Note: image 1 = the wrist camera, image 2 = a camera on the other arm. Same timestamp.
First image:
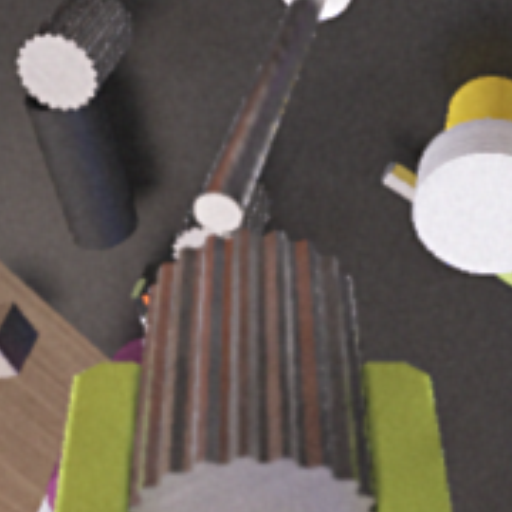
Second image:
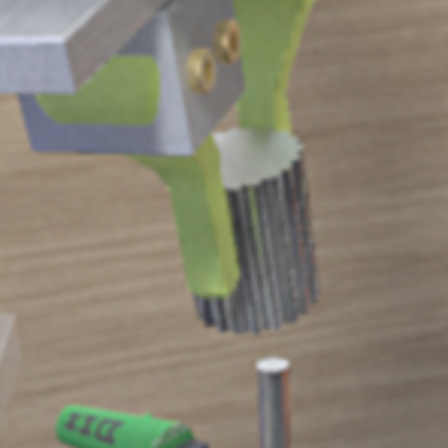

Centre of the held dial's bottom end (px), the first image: (251, 305)
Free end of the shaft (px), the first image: (217, 213)
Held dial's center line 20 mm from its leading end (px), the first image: (252, 487)
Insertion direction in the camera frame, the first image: [0.18, -0.68, 0.71]
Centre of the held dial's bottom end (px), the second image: (257, 300)
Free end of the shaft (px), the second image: (272, 364)
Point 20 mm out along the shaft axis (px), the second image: (267, 244)
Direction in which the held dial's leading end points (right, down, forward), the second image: [0.19, 0.74, 0.65]
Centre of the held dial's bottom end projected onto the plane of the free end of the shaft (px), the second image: (260, 380)
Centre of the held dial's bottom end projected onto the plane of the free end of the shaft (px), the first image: (281, 217)
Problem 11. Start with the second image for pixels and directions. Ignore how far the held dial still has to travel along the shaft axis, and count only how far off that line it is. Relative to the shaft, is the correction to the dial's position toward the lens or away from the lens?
Away from the lens
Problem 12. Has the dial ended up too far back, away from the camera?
No
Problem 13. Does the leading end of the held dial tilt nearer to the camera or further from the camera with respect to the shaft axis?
Further
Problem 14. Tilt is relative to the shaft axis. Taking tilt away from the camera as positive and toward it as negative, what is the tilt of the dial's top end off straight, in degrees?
-12.0°
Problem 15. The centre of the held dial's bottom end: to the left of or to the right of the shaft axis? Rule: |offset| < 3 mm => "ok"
ok
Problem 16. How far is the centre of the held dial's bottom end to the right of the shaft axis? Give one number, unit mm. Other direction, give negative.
-2.0
